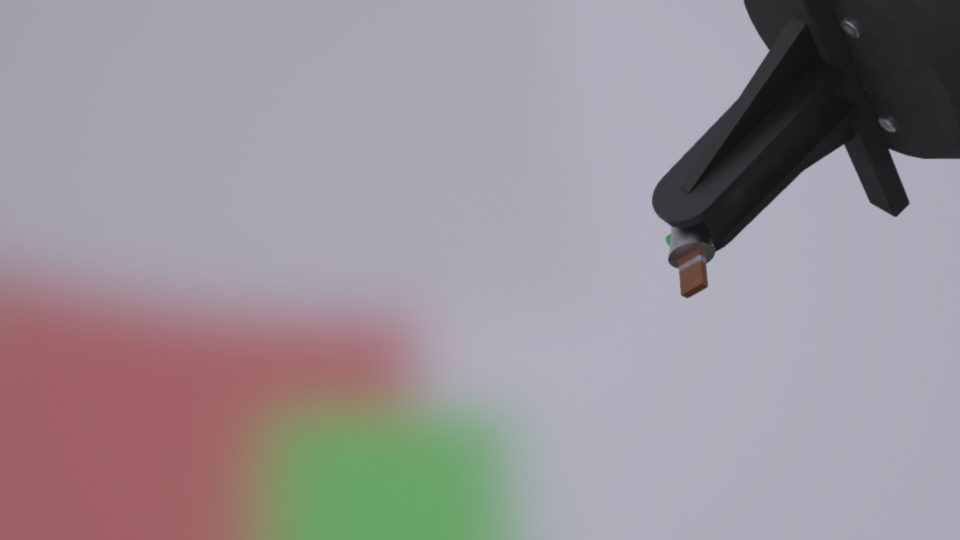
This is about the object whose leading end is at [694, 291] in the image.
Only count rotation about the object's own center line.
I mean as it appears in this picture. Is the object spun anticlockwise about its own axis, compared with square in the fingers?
yes
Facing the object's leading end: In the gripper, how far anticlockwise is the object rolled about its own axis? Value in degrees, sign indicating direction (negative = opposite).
22
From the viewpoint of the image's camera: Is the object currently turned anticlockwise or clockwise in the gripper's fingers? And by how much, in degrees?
anticlockwise, 22°
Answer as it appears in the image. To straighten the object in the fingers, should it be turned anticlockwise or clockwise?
clockwise
